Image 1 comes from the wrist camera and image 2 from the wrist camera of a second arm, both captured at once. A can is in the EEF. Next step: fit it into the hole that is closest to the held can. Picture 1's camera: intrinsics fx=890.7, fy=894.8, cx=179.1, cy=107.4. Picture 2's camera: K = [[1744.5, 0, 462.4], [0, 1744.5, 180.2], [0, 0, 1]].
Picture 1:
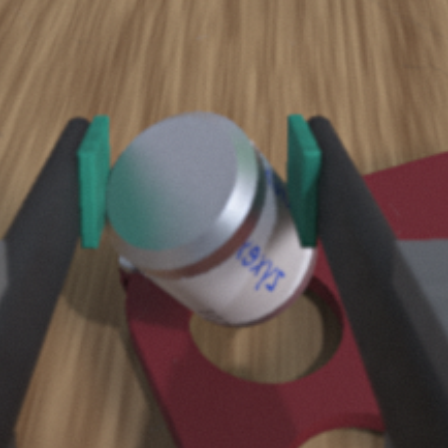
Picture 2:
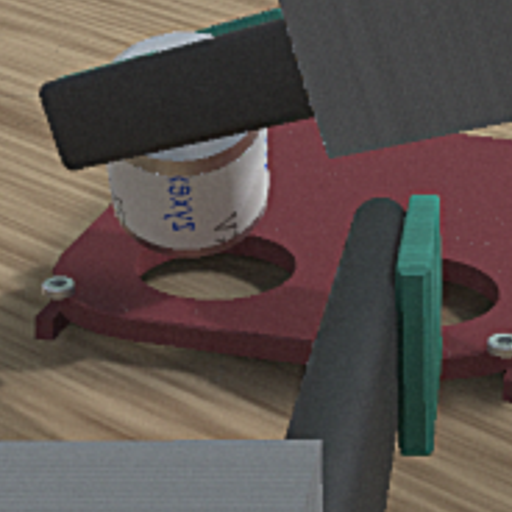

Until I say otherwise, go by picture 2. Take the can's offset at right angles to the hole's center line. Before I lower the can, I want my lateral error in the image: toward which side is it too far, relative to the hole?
The left.

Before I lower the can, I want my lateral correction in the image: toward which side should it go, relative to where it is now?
The right.

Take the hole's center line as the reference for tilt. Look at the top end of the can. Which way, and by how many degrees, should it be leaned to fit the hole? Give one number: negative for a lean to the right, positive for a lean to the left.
-3°

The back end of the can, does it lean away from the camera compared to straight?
No

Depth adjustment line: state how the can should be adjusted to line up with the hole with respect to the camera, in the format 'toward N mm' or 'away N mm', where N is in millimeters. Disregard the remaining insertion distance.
away 0.6 mm

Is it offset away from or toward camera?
Toward
